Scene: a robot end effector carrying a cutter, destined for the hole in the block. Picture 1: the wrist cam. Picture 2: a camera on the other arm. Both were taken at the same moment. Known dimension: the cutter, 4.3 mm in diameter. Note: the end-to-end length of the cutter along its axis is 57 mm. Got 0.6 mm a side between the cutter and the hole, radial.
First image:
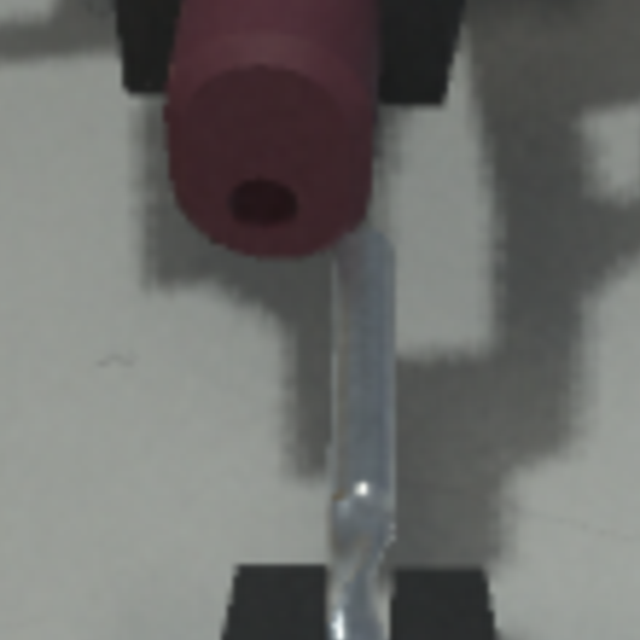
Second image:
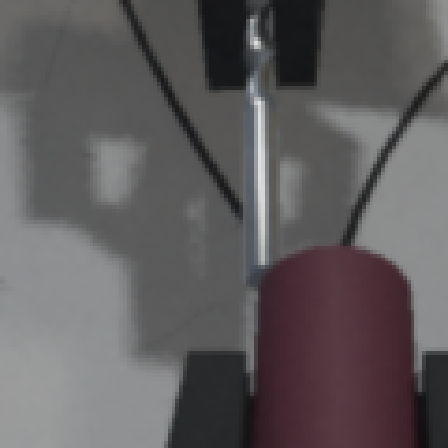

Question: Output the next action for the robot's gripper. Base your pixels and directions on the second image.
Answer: Tilt the cutter's tail end 3° to the right and 3° further from the camera, pivoting on its leading end. Move the cutter 0.008 m to the right and 0.001 m further from the camera. Then push it straight in.
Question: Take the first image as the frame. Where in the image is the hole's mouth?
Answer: (263, 206)
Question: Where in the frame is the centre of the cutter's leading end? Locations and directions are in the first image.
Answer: (365, 248)
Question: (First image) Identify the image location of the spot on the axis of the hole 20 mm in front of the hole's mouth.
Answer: (237, 403)
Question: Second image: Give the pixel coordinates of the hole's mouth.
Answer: (339, 333)
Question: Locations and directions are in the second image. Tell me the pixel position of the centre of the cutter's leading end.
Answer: (262, 280)
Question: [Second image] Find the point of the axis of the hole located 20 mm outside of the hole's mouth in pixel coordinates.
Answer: (338, 200)
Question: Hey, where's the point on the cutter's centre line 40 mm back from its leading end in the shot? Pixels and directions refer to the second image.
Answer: (260, 38)
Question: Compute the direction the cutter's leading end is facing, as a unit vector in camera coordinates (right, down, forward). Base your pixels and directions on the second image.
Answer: [0.04, 0.80, -0.60]
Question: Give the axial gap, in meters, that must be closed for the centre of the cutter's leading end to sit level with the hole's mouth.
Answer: 0.006 m
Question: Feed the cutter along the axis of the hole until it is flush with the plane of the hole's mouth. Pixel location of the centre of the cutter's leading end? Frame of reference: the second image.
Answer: (260, 323)
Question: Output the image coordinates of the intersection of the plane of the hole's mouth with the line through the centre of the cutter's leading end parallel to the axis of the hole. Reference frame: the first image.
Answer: (369, 193)
